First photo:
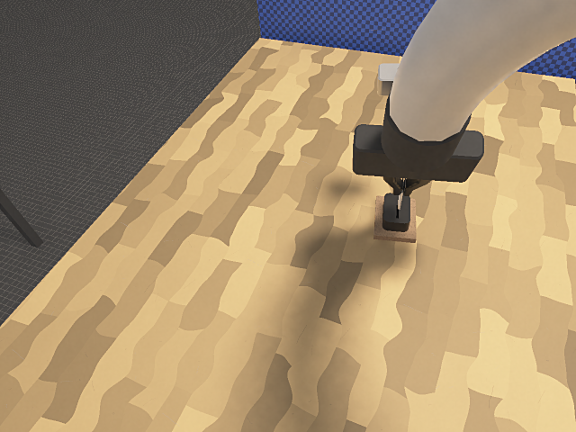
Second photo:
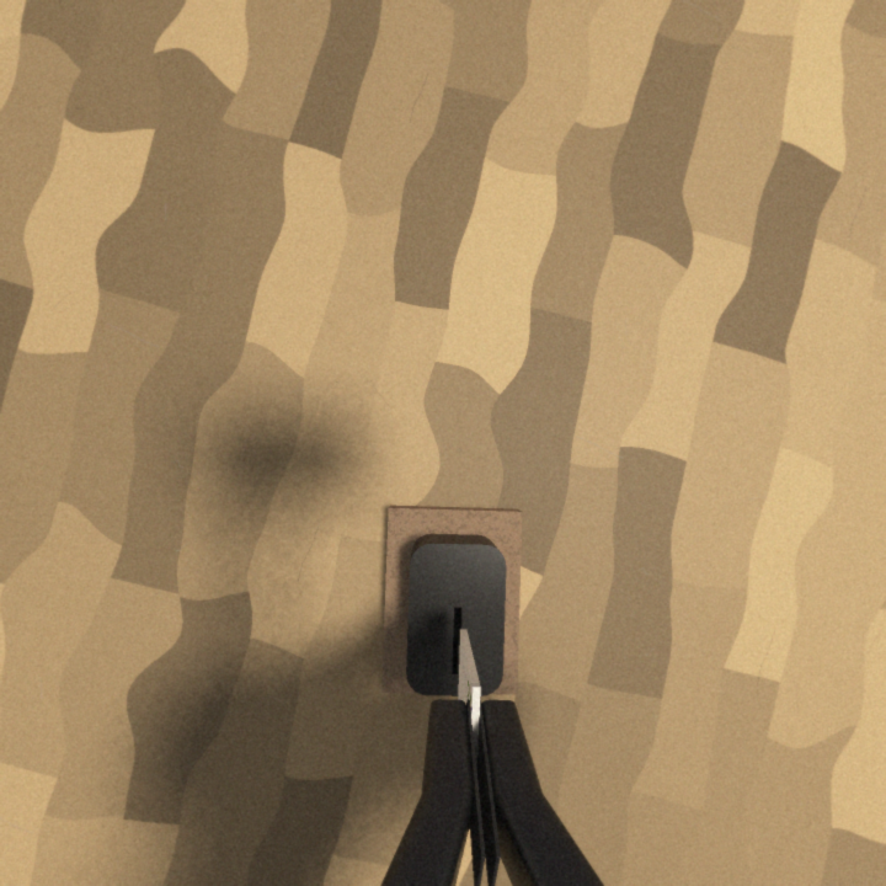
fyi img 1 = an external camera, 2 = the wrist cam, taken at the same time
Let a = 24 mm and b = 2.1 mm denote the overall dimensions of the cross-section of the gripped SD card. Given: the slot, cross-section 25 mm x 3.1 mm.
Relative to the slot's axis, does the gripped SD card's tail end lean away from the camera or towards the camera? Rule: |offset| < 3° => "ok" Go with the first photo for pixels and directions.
ok
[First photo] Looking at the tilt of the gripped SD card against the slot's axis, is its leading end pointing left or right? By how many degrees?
0°
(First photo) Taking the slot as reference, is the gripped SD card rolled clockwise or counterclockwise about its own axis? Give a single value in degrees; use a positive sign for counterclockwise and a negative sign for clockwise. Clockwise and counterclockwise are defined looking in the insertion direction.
0
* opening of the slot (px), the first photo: x=397, y=211
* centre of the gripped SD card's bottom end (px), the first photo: x=399, y=203
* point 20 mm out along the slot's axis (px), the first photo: x=399, y=201
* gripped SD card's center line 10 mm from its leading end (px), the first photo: x=400, y=197
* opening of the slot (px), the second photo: x=457, y=640
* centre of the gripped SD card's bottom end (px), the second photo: x=462, y=665
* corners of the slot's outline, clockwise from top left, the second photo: x=454, y=607, x=462, y=607, x=460, y=674, x=451, y=674
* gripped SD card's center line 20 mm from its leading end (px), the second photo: x=469, y=704
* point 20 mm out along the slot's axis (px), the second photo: x=462, y=670
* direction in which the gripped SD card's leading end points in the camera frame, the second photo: [-0.03, 0.02, 1.00]
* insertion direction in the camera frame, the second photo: [-0.04, 0.02, 1.00]
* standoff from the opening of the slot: 17 mm
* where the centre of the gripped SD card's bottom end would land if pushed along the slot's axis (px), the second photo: x=457, y=640
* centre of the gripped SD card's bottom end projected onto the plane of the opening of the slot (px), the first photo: x=397, y=211
